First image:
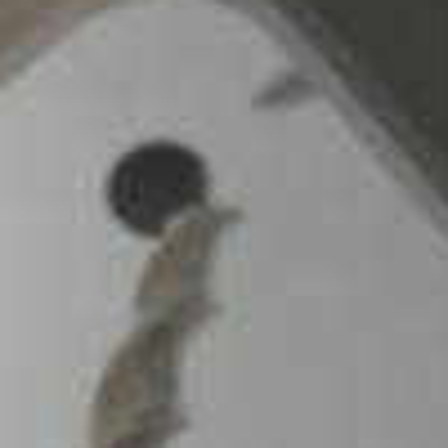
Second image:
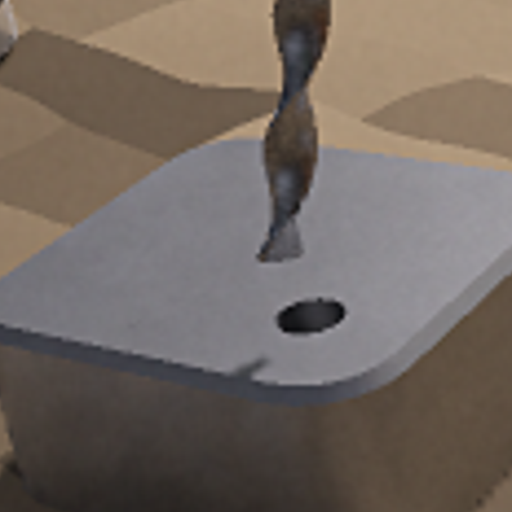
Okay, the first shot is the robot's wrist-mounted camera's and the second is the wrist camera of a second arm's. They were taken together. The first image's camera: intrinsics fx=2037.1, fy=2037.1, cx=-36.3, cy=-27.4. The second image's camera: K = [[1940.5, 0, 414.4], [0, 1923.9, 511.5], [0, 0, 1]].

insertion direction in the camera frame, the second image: [0.14, 0.81, 0.57]
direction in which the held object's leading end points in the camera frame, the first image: [0.24, -0.28, 0.93]

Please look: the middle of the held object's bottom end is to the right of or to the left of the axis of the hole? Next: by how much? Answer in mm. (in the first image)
right, 3.0 mm

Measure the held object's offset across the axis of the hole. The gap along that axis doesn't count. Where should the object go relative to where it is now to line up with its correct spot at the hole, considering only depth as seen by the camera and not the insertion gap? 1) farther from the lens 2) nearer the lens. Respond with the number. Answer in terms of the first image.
1

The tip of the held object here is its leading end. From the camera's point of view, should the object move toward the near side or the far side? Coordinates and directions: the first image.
Toward the far side.
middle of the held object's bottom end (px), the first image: [207, 221]
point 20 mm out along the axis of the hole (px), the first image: [188, 307]
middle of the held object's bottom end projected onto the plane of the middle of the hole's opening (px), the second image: [295, 328]
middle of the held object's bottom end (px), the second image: [280, 255]

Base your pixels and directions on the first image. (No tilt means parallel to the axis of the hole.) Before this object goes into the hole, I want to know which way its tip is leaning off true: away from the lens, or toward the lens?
Away from the lens

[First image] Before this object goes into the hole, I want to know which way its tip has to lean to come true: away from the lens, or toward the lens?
Toward the lens
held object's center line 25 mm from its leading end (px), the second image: [298, 57]
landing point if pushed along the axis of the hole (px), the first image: [191, 166]
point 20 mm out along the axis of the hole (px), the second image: [281, 170]
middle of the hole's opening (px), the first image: [159, 190]

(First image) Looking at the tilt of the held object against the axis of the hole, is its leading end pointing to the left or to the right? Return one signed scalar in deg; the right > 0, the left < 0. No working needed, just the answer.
14

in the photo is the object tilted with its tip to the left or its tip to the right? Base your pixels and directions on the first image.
right
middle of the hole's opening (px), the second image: [310, 316]
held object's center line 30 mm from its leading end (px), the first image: [145, 408]

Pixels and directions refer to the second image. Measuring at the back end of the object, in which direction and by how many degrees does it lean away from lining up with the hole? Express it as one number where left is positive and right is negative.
-15°
